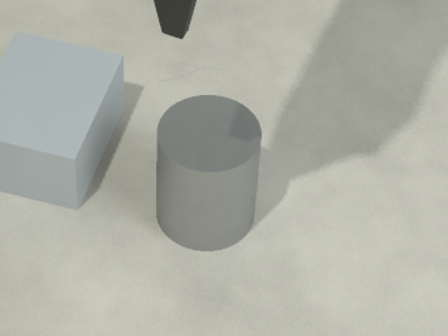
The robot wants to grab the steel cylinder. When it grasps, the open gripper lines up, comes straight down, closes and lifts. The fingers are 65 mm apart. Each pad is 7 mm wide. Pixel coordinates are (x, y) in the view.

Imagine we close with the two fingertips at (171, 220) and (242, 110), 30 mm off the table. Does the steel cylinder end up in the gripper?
Yes.
